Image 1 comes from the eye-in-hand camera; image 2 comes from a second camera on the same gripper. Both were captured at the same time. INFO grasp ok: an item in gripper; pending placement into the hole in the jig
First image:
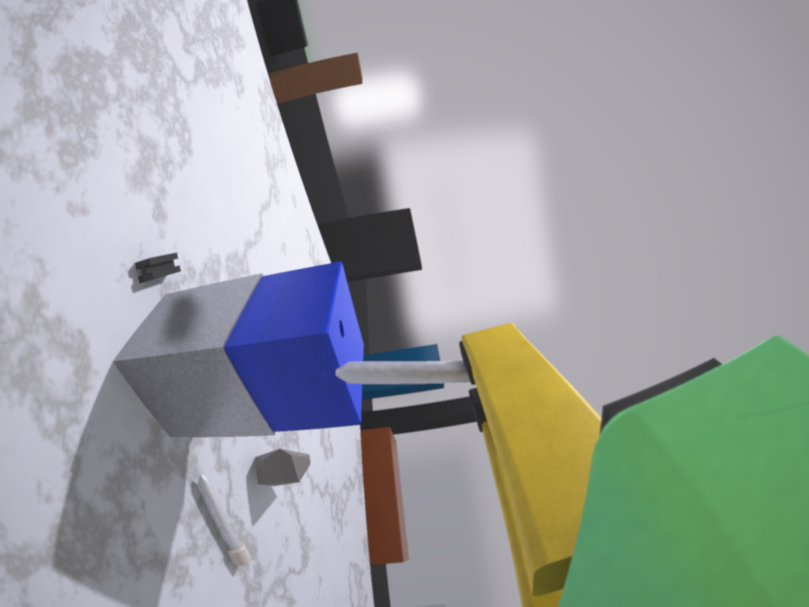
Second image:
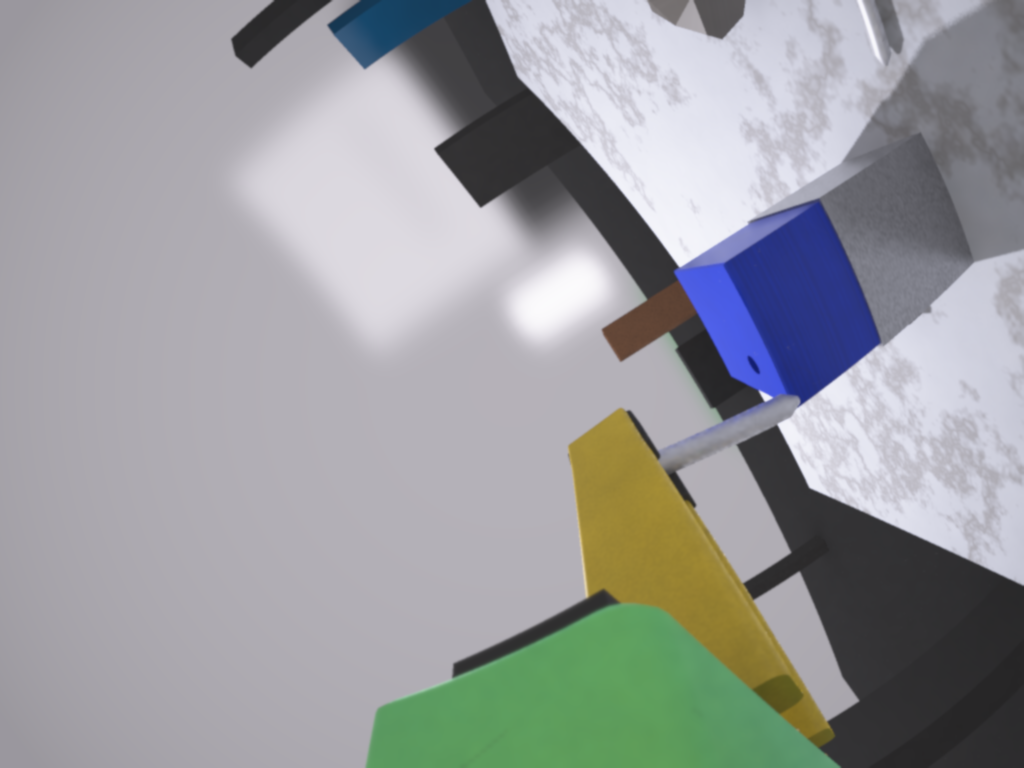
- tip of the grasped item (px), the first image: (336, 372)
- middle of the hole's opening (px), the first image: (341, 328)
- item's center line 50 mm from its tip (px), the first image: (459, 371)
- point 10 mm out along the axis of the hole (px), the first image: (361, 325)
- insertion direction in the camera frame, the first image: [-0.99, 0.15, 0.02]
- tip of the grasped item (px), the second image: (797, 399)
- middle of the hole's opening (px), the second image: (753, 365)
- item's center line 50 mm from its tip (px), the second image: (673, 458)
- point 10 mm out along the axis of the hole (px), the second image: (735, 377)
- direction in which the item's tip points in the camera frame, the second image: [0.91, -0.38, -0.14]
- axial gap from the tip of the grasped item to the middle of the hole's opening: 0.002 m
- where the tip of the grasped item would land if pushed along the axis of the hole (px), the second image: (802, 396)
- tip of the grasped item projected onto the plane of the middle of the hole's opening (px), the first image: (331, 373)

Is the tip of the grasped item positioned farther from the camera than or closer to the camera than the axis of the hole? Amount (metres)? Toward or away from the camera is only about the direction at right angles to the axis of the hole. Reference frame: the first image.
closer, 0.033 m

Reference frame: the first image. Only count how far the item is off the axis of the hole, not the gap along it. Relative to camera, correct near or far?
Far

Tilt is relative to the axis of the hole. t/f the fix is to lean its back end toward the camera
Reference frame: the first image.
true

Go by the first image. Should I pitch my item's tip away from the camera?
Yes.

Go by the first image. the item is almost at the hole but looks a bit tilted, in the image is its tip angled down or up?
its tip is angled up.

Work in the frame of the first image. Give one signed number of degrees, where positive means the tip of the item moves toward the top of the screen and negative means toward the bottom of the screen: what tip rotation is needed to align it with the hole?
-8.4

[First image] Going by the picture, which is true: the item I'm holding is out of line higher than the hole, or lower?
lower

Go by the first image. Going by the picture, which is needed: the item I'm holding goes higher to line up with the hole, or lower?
higher
